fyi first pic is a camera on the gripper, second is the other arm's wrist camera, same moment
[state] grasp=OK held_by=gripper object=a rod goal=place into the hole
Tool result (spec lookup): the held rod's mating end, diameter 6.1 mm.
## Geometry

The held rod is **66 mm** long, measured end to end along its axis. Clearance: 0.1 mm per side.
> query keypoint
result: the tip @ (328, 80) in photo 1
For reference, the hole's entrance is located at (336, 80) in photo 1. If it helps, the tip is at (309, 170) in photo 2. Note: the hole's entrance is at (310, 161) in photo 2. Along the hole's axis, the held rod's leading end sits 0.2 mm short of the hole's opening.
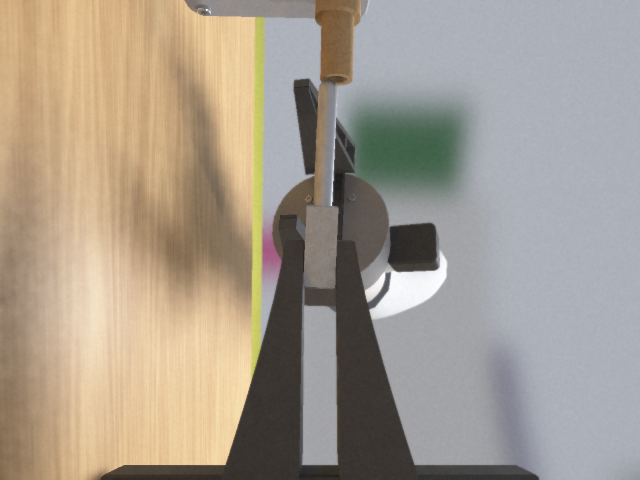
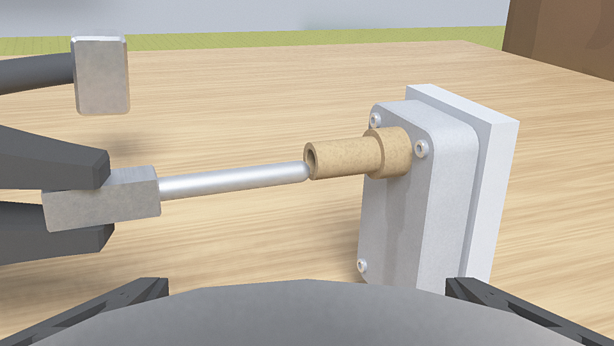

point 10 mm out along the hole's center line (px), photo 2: (275, 165)
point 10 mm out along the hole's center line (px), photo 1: (335, 111)
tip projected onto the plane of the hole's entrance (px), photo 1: (328, 79)

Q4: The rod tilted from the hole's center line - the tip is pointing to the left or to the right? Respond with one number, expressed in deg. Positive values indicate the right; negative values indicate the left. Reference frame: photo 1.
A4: 1

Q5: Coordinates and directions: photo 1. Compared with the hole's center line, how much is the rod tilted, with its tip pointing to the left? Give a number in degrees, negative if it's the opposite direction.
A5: -1
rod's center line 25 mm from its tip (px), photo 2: (218, 181)
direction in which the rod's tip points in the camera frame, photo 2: [0.94, -0.12, 0.33]
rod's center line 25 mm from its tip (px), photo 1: (324, 158)
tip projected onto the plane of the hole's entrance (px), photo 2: (309, 170)

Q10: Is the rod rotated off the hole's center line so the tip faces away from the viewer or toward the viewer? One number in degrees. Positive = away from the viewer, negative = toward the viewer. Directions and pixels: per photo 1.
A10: 2

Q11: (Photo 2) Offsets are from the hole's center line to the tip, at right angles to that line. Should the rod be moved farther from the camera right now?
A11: No
